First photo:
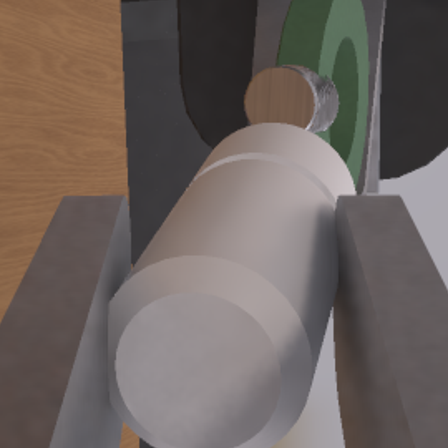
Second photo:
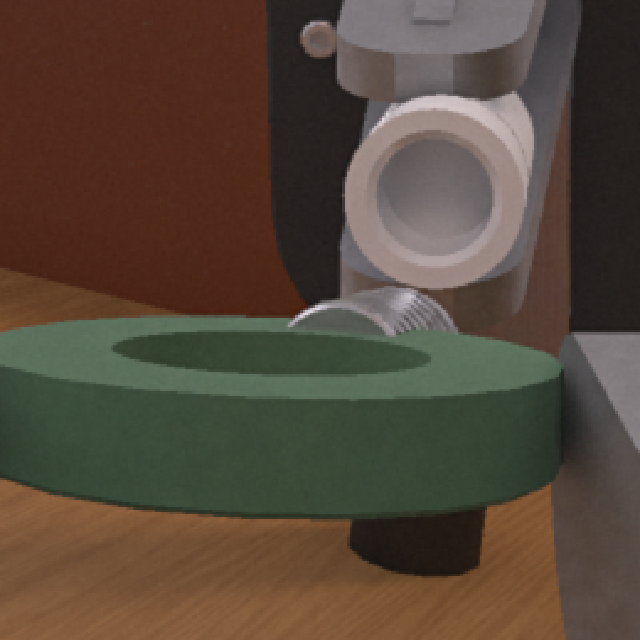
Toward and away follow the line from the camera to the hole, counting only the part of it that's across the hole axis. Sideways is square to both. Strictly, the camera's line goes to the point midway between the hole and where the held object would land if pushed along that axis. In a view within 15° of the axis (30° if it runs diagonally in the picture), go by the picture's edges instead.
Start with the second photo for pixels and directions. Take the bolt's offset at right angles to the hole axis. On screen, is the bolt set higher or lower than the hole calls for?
lower

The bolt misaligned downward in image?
Yes

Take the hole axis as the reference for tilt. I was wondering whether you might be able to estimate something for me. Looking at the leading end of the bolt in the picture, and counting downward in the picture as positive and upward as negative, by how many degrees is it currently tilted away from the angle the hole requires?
+7.3°

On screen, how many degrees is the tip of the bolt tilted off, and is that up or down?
7.3°, down

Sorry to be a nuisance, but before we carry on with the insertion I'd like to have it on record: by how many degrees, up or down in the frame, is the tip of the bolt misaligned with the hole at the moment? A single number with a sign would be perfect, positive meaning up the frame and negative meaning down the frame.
-7.3°

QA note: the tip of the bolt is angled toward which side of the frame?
Right

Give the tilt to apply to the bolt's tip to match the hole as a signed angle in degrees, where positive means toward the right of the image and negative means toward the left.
-13.3°

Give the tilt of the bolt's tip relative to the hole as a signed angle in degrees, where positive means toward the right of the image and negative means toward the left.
+13.3°
